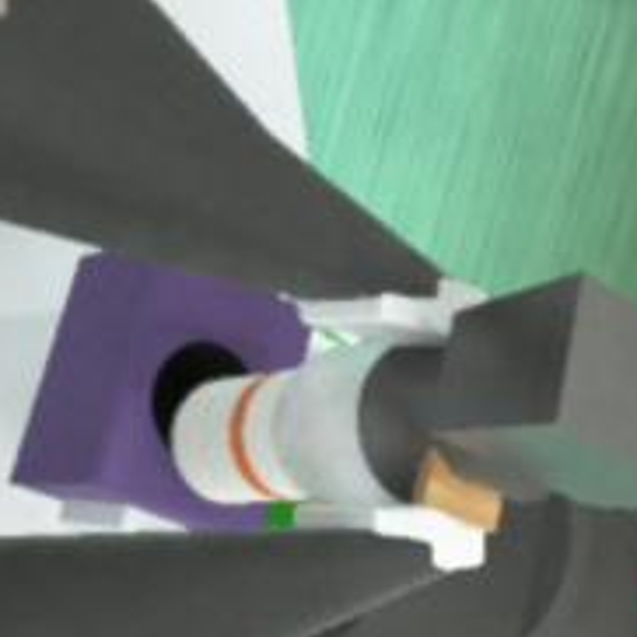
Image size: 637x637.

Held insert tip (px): [222, 441]
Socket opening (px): [206, 403]
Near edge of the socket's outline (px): [152, 405]
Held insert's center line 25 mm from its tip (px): [326, 431]
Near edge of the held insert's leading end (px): [173, 444]
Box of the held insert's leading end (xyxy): [173, 384, 269, 498]
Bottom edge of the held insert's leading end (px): [226, 499]
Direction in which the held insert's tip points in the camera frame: [-0.74, 0.08, 0.67]
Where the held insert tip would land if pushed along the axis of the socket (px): [213, 442]

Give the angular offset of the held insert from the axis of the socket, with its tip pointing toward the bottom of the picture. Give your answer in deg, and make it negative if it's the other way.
+2.2

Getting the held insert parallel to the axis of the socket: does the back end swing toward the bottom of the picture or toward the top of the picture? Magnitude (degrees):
2.2° down
